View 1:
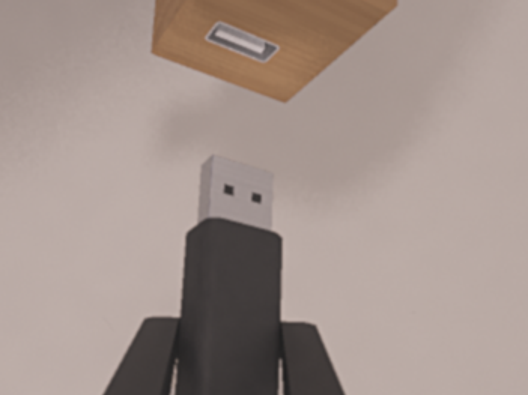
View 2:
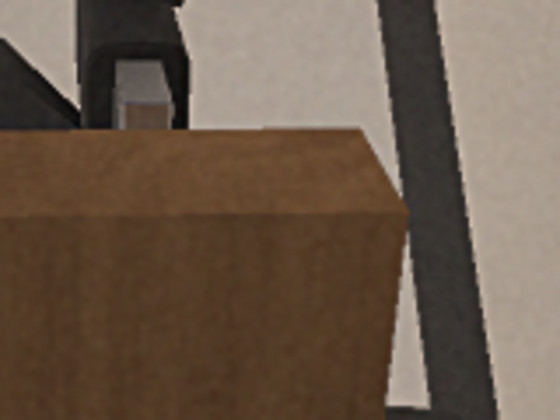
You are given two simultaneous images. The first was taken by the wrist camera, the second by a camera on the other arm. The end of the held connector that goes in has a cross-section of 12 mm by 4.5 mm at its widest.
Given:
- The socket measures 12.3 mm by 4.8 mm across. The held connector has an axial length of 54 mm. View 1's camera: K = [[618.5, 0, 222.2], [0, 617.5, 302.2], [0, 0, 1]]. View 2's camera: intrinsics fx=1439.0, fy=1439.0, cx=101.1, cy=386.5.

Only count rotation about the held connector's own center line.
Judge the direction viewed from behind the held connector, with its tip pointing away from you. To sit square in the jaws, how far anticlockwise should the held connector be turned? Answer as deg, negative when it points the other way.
29

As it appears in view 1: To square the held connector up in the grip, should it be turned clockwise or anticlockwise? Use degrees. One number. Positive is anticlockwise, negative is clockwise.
29

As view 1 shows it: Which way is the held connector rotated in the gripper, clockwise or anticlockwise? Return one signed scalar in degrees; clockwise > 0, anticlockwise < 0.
29

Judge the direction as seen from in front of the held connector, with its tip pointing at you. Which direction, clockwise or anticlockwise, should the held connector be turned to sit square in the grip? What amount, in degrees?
29 degrees clockwise

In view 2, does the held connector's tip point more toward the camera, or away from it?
toward
